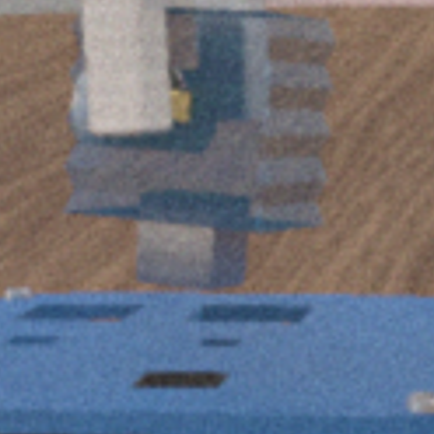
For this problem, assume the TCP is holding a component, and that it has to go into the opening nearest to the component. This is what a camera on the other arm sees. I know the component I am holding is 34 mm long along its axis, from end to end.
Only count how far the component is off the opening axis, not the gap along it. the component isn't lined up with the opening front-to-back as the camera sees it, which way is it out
back, away from the camera

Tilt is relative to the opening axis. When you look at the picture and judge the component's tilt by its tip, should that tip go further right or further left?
The tip should go further right.

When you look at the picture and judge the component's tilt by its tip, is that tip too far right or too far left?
The tip is too far left.

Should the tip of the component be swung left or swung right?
It should be swung right.

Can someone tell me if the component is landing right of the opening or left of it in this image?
It's landing right of it.

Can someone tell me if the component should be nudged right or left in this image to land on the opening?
It should be nudged left.
